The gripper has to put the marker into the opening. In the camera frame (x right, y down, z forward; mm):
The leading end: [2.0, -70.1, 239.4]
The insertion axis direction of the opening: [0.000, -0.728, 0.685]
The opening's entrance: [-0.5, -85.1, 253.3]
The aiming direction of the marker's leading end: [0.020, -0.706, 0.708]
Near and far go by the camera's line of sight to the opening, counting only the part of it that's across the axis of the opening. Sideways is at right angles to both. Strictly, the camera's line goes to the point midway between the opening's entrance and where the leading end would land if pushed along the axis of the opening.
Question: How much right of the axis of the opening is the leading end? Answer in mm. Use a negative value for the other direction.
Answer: 2.5
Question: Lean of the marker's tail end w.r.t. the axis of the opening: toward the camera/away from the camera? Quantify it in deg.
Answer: toward, 2 degrees
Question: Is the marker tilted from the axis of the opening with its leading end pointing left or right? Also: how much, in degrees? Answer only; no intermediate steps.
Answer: right, 1 degree
